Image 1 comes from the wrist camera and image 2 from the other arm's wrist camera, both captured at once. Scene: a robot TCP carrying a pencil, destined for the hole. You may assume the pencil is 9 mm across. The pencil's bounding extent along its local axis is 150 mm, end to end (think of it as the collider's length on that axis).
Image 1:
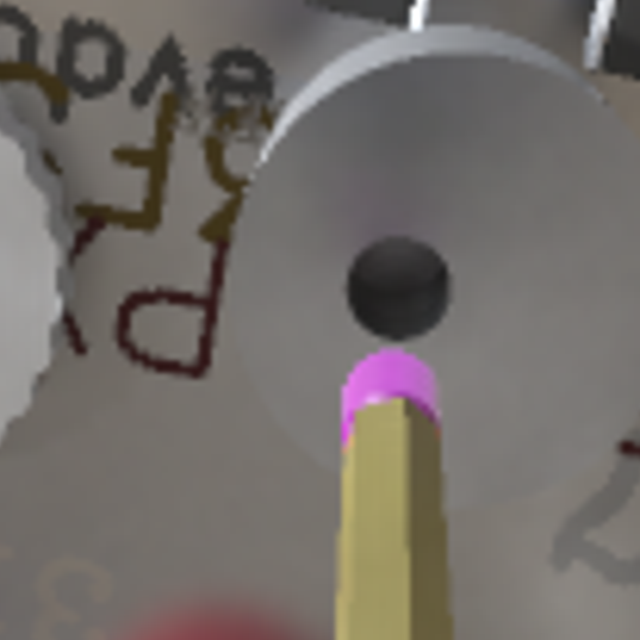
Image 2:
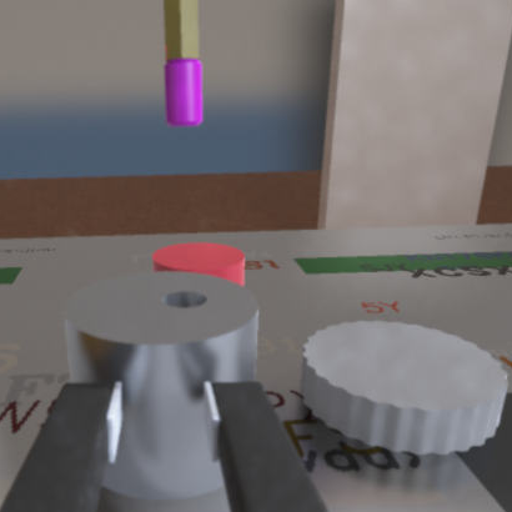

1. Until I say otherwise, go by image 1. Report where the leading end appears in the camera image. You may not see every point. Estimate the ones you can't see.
(391, 393)
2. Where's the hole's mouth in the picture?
(398, 289)
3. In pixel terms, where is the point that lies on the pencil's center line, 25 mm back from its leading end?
(392, 477)
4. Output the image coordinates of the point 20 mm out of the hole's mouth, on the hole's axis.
(399, 320)
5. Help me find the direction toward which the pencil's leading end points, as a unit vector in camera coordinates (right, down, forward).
[-0.01, -0.38, 0.93]
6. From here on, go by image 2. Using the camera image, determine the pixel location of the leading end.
(184, 126)
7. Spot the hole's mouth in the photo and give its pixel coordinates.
(184, 299)
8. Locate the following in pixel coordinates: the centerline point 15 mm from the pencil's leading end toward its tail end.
(182, 60)
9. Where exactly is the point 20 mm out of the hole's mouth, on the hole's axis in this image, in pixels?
(184, 227)
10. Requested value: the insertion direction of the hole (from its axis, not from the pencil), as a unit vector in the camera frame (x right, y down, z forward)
[0.02, 0.93, 0.37]
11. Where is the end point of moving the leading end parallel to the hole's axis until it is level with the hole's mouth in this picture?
(185, 295)
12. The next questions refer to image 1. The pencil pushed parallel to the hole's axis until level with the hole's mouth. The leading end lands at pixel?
(390, 311)
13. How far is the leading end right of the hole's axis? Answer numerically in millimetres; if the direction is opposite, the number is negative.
-1
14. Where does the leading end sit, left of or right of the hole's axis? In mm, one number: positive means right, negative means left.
-1
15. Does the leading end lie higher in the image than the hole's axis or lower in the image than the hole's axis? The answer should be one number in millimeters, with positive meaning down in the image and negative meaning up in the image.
3
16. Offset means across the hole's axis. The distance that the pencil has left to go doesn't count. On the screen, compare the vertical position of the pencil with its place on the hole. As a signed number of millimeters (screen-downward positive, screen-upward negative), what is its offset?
+3 mm
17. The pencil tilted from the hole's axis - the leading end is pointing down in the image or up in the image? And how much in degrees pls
Up, 5°
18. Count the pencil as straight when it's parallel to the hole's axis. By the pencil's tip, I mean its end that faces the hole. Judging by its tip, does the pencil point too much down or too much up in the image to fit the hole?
up
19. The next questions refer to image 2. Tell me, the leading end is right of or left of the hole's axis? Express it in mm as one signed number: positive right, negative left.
0
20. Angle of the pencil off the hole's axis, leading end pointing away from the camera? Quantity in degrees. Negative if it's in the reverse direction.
-5
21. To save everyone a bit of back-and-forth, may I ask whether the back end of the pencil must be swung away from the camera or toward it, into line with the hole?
Toward
